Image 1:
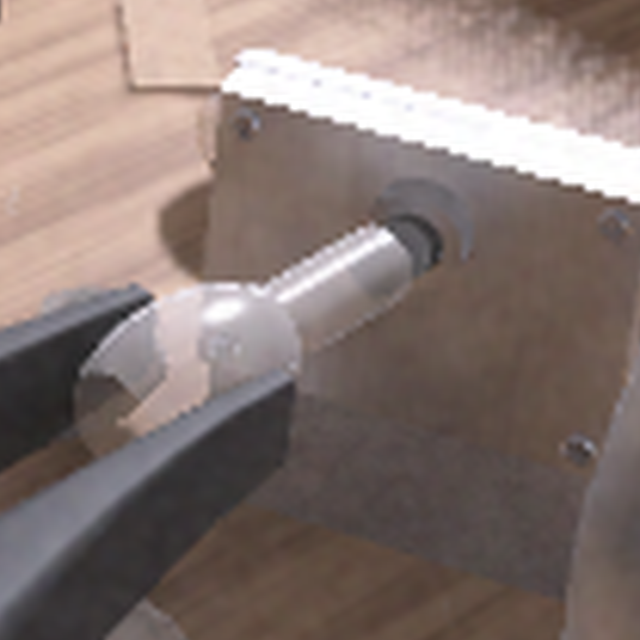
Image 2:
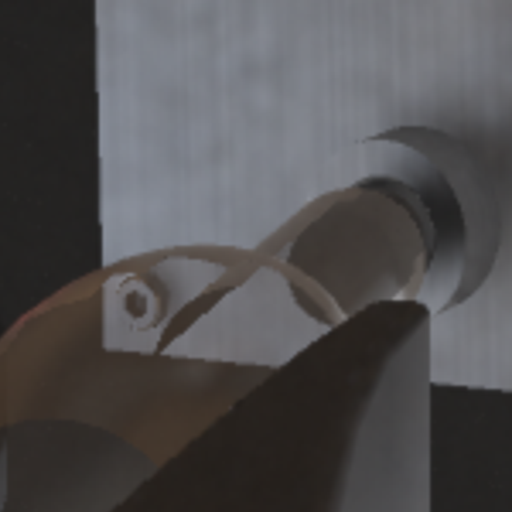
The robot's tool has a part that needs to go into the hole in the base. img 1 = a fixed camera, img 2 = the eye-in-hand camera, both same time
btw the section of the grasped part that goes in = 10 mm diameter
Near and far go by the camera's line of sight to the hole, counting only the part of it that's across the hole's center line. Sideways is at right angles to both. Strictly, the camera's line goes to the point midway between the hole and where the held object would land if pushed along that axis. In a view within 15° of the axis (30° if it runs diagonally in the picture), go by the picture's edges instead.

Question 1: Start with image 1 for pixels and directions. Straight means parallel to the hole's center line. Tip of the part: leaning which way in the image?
Right
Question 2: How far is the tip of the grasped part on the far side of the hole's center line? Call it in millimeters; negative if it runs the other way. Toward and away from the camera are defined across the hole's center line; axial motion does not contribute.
-0.1
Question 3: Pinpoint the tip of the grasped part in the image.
(408, 247)
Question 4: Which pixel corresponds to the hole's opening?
(412, 242)
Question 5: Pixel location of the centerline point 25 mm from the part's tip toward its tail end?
(312, 304)
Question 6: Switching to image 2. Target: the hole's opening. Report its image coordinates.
(383, 234)
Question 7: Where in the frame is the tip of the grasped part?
(373, 240)
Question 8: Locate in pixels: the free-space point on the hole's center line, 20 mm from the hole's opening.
(248, 295)
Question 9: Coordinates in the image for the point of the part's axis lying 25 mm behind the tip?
(292, 321)
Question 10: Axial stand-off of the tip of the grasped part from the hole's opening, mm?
1.7 mm
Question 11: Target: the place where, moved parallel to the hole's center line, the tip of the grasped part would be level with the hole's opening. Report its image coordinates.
(383, 235)
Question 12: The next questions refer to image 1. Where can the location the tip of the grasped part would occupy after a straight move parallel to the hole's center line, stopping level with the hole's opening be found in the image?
(412, 242)
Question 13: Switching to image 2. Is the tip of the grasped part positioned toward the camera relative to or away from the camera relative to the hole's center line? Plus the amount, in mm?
0.1 mm away
